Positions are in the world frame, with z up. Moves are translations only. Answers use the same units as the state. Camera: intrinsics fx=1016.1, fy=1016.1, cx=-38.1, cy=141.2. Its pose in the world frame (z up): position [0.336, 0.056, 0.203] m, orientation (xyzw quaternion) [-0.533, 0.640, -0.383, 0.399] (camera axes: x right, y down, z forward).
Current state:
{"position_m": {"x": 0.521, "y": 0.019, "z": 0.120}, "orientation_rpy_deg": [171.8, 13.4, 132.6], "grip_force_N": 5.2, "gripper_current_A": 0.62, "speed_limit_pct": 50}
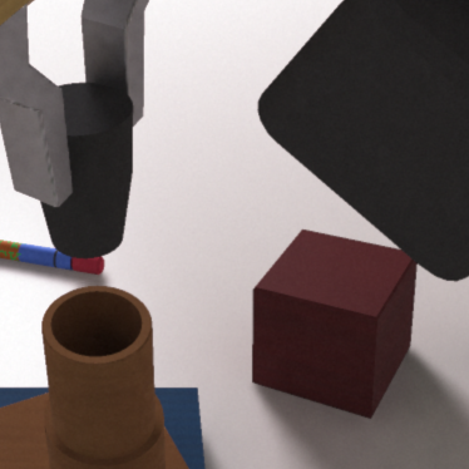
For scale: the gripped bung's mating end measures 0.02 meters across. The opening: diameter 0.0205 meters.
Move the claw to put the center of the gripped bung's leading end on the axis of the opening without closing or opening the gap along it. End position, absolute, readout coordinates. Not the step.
{"x": 0.522, "y": 0.018, "z": 0.120}
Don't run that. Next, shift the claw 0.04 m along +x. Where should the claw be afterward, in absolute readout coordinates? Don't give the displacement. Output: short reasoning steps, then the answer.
Now at {"x": 0.521, "y": 0.019, "z": 0.120}
Move by {"x": 0.040, "y": 0.000, "z": 0.000}
x: 0.521 + 0.040 = 0.561
y: 0.019 + 0.000 = 0.019
z: 0.120 + 0.000 = 0.120
Answer: {"x": 0.561, "y": 0.019, "z": 0.120}
